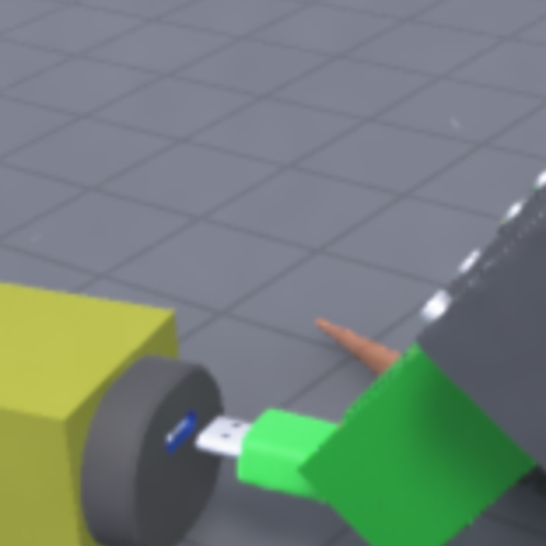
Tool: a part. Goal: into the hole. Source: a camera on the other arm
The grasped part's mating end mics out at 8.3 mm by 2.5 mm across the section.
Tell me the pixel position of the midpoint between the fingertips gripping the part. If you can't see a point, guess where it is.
(379, 487)

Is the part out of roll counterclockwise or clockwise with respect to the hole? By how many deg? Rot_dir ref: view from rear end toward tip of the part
Can't tell exactly from this view: probably between 27.0° clockwise and 1.0° counterclockwise. I'd look again from closer, or from another side.

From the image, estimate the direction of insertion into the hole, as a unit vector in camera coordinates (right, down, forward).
[-0.90, -0.12, 0.42]

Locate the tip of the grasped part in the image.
(208, 433)

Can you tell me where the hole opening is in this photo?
(181, 432)

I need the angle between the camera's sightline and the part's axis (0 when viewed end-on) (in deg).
70.5°

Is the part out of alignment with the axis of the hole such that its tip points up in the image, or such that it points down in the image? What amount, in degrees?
up, 2.8°

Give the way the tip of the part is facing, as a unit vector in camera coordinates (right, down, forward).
[-0.92, -0.18, 0.35]

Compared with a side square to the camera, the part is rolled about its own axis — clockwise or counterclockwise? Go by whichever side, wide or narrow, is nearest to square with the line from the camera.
counterclockwise

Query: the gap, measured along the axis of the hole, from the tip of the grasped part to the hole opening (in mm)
5 mm

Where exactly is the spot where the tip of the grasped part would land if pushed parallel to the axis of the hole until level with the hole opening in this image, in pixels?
(179, 427)

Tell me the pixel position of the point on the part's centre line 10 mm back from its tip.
(274, 449)
